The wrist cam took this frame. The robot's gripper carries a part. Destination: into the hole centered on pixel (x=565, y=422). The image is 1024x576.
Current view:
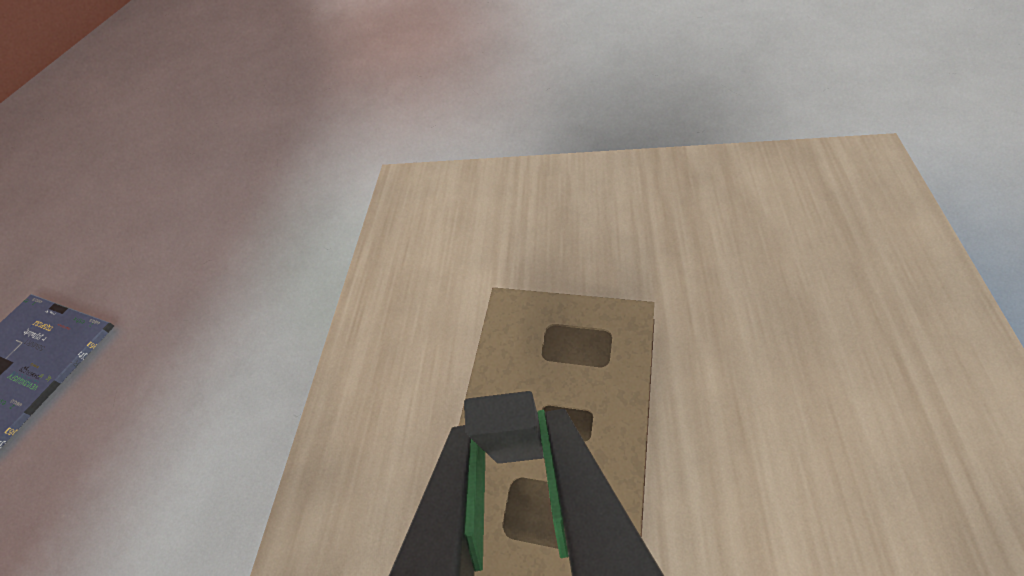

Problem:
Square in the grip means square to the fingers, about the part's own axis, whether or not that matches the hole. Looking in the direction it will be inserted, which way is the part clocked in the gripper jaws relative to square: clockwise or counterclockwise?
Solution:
Clockwise

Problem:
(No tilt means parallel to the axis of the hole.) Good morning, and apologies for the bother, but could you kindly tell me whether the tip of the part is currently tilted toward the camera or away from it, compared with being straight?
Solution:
Away

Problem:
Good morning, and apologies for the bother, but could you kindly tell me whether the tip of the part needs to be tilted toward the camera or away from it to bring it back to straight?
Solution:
Toward

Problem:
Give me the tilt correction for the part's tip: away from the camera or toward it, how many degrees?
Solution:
Toward the camera, 8°

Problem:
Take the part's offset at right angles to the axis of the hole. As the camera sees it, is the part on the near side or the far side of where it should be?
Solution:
the near side

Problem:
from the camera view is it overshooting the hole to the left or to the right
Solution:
to the left

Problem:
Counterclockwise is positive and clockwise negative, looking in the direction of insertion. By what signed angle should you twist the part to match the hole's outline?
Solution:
-16°
